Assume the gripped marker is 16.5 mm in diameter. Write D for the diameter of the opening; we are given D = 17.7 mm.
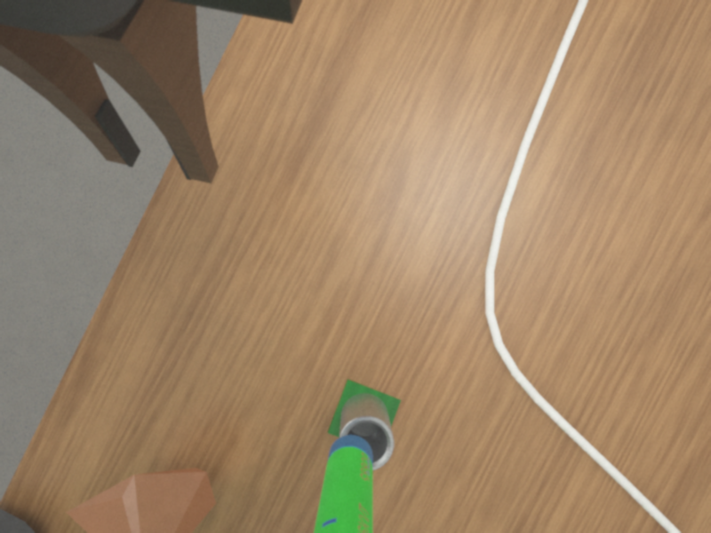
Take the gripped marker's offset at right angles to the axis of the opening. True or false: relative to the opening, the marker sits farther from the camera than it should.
False

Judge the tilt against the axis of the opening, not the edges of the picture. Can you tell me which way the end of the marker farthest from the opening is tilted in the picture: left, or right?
Left

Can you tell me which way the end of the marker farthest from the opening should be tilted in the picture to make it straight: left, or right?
Right

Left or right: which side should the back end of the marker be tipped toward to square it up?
Right

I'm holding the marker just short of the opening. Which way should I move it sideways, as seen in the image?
Right.

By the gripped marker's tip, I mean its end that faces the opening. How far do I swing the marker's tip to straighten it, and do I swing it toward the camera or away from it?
4.5°, away from the camera

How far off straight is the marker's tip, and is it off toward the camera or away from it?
4.5°, toward the camera

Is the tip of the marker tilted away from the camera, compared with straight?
No
